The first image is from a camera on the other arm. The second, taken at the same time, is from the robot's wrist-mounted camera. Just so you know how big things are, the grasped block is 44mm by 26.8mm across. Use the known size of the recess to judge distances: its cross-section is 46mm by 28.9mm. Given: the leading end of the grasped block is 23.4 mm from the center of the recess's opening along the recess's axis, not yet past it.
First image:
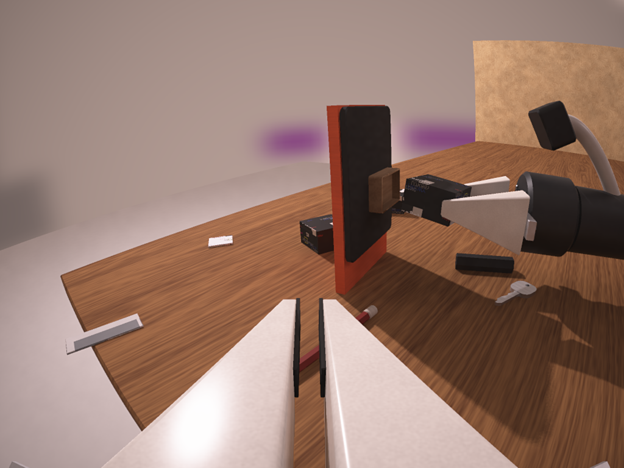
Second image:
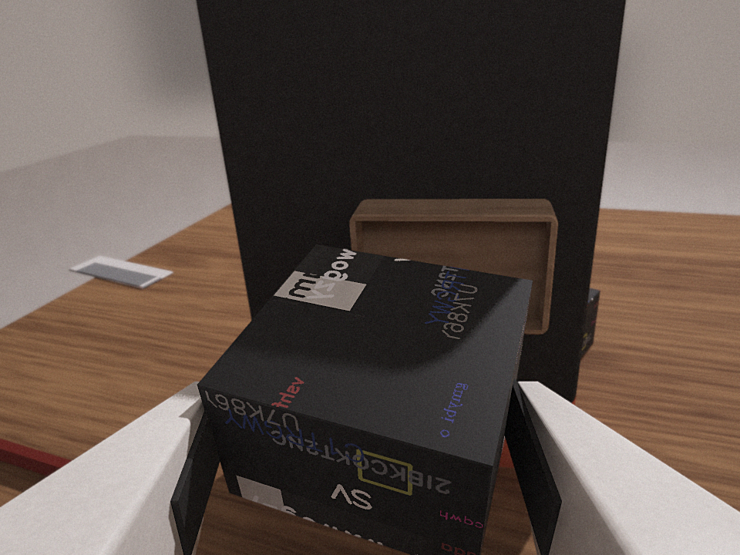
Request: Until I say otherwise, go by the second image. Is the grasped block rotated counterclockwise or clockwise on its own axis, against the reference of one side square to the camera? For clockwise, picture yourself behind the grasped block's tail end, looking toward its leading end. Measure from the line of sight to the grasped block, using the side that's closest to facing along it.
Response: counterclockwise

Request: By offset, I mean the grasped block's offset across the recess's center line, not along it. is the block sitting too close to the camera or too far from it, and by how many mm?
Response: too close to the camera, 1.2 mm

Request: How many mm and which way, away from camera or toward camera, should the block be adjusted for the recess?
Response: 1.2 mm away from the camera.

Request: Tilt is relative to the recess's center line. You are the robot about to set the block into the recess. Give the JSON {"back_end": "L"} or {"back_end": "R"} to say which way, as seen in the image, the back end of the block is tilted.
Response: {"back_end": "L"}

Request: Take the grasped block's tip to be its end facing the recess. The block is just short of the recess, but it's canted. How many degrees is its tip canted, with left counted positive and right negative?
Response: -9°

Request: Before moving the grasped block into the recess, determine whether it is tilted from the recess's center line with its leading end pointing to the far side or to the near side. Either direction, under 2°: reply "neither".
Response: near side

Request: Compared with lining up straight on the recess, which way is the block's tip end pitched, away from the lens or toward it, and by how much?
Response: Toward the lens, 10°

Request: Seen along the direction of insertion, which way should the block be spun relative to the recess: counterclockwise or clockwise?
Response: It should be spun counterclockwise.

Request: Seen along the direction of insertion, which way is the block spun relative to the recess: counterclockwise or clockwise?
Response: It's spun clockwise.

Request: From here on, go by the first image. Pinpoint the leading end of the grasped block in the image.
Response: (415, 191)

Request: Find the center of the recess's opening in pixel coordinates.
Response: (391, 189)

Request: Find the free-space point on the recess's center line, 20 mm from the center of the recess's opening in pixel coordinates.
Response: (413, 191)

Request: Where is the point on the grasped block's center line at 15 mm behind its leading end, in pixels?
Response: (430, 196)

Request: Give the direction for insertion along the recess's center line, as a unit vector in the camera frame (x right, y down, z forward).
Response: [-0.84, -0.14, 0.52]

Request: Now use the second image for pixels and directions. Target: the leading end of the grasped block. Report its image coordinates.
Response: (416, 314)

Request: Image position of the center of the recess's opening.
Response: (449, 276)

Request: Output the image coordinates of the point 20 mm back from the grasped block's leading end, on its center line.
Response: (386, 378)

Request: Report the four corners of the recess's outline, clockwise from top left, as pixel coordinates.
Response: (355, 220), (551, 221), (541, 330), (362, 322)

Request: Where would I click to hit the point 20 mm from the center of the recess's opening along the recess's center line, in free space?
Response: (445, 315)

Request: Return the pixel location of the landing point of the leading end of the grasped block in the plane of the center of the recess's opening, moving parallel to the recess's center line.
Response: (426, 268)

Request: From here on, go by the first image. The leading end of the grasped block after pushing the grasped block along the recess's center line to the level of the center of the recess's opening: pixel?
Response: (389, 188)

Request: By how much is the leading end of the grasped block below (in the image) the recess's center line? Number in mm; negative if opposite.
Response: -0.6

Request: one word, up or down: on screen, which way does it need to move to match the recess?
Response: down
